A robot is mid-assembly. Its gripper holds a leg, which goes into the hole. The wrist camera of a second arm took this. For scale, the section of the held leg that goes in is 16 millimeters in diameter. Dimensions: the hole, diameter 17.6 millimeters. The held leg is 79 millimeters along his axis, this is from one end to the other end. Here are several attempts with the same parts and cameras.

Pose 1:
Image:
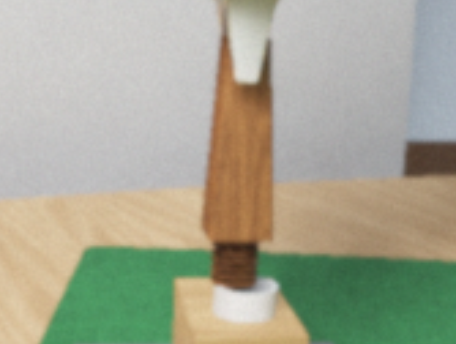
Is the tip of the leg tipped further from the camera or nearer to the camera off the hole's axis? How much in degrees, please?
0 degrees
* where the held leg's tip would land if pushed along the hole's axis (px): (233, 282)

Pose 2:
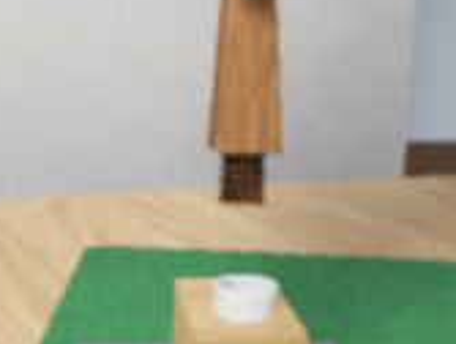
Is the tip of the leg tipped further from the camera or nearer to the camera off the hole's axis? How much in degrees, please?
6 degrees nearer
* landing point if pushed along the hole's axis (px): (237, 285)

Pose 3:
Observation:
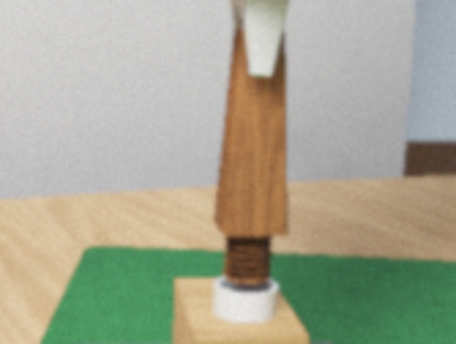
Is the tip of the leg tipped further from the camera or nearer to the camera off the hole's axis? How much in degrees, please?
0 degrees
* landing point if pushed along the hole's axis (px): (246, 284)

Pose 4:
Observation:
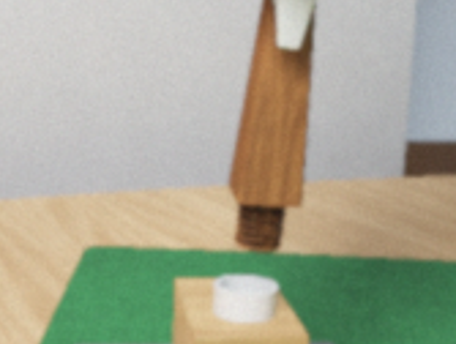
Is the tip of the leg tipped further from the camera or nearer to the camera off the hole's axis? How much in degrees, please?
5 degrees further
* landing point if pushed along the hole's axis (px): (254, 282)

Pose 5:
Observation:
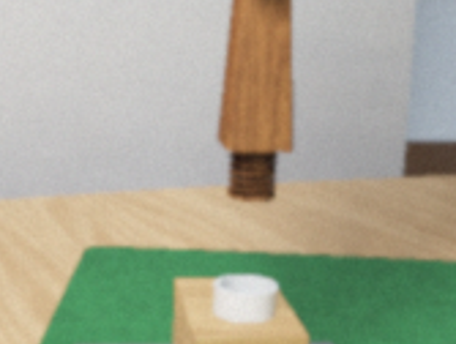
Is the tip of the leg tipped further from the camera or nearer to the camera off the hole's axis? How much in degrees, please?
2 degrees further
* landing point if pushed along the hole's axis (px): (246, 284)

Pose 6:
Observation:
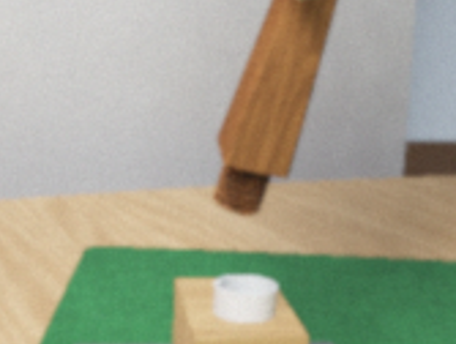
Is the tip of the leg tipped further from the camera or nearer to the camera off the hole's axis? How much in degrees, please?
14 degrees further
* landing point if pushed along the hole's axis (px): (231, 284)

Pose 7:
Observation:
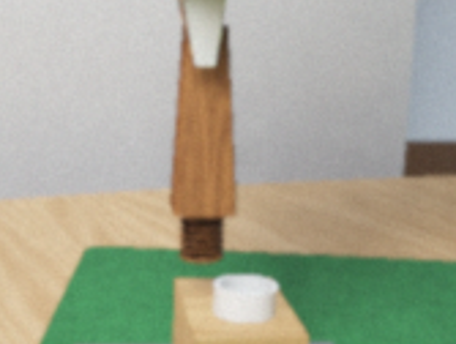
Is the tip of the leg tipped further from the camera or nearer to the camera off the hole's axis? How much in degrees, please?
0 degrees
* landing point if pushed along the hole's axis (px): (201, 265)

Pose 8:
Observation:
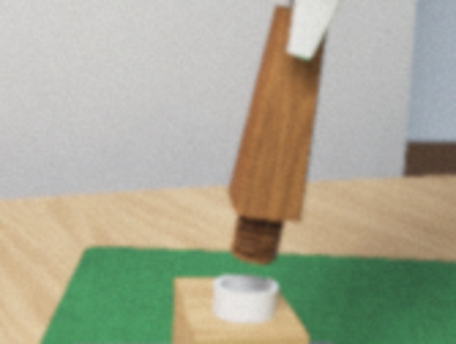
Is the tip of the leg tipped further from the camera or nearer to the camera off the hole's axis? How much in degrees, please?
7 degrees further
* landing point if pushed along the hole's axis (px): (251, 284)
